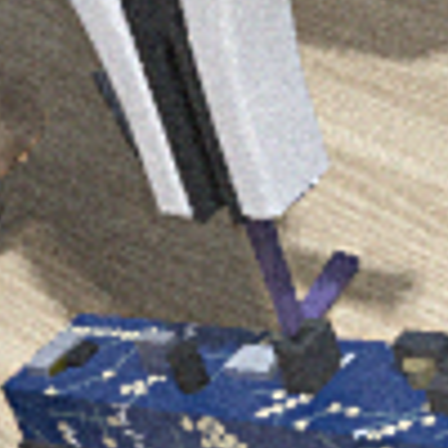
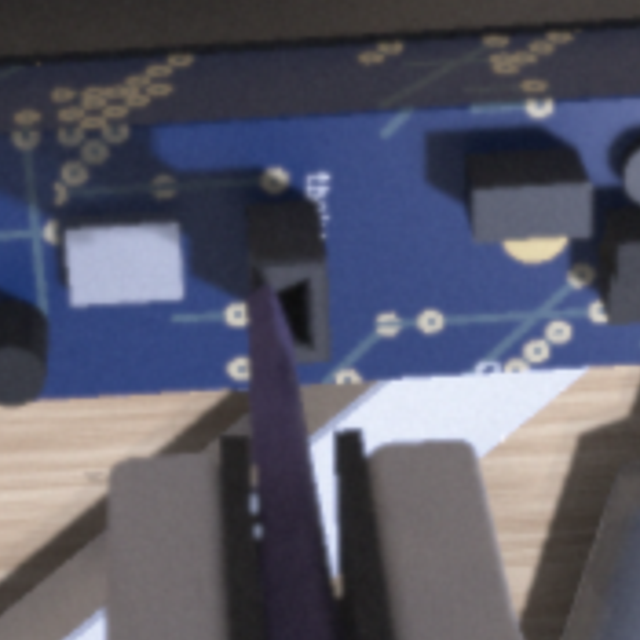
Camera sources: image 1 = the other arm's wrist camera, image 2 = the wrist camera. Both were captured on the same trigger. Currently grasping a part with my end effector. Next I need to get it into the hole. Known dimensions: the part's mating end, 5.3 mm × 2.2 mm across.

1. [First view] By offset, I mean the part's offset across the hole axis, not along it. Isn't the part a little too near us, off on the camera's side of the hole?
No
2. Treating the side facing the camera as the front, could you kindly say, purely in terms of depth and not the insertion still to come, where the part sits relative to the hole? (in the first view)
Behind it
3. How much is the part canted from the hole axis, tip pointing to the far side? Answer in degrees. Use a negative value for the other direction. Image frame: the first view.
1
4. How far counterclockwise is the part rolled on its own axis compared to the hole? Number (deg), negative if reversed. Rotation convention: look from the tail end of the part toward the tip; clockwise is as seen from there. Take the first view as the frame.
15
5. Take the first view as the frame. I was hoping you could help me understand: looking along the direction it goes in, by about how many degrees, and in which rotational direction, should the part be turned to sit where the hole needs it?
15° clockwise
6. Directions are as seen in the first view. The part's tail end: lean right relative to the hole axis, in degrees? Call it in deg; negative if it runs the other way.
0
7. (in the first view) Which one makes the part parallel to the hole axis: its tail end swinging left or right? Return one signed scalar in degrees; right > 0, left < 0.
0
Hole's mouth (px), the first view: (301, 332)
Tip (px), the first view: (292, 326)
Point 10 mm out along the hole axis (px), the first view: (283, 277)
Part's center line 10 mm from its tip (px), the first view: (275, 272)
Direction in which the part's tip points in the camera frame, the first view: [0.23, 0.80, 0.56]
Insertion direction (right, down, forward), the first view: [0.24, 0.80, 0.54]
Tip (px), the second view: (266, 313)
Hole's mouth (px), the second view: (291, 315)
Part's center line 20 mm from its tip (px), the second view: (287, 485)
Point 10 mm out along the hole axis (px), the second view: (300, 394)
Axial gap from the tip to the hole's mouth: 1 mm
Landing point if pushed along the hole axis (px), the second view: (265, 309)
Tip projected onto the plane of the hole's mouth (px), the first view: (293, 329)
